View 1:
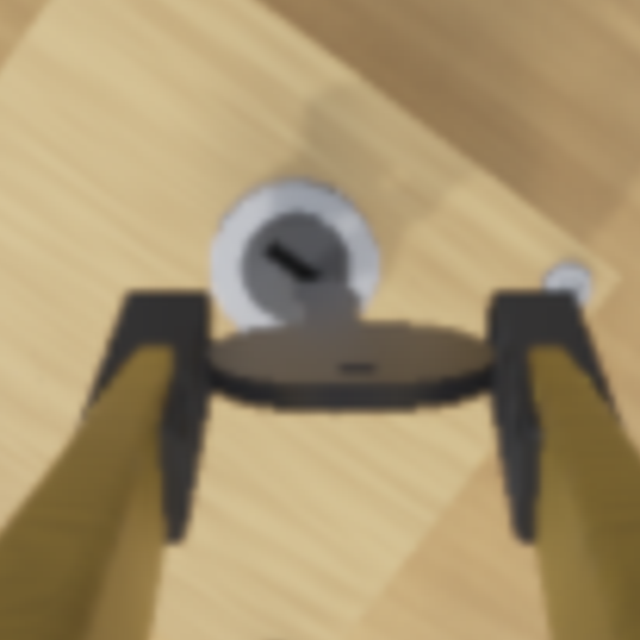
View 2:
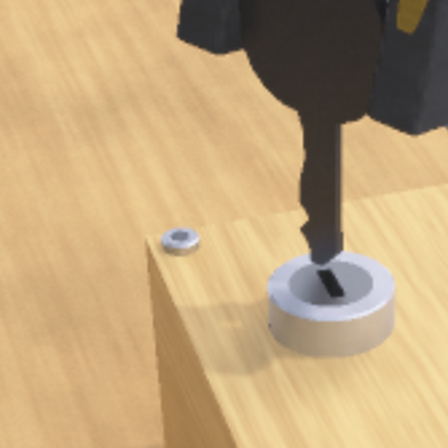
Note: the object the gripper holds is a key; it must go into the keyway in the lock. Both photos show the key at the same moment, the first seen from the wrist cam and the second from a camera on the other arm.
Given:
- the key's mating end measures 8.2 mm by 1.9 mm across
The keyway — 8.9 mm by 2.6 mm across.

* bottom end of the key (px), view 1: (328, 287)
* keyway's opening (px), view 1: (295, 267)
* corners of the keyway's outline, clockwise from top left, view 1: (273, 238), (330, 279), (317, 296), (261, 254)
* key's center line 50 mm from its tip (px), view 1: (357, 385)
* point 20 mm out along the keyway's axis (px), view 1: (303, 297)
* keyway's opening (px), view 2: (331, 283)
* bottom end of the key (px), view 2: (319, 261)
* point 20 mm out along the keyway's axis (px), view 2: (328, 176)
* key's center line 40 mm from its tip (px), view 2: (316, 39)
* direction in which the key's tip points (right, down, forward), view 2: [0.01, 0.77, 0.64]
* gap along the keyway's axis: 1.6 mm
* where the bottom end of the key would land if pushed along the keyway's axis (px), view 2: (320, 269)
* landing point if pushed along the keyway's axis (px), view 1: (327, 285)
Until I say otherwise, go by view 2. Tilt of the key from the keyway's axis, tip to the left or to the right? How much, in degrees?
0°
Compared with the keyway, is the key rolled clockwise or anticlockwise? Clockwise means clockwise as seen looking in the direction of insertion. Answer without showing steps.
anticlockwise
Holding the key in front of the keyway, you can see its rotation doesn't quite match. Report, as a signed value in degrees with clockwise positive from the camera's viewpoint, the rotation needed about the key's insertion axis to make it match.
+37 degrees
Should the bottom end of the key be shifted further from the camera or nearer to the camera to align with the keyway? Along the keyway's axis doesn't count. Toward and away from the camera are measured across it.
nearer
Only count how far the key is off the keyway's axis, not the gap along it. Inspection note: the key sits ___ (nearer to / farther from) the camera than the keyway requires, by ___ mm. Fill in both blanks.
Farther from, 4.3 mm
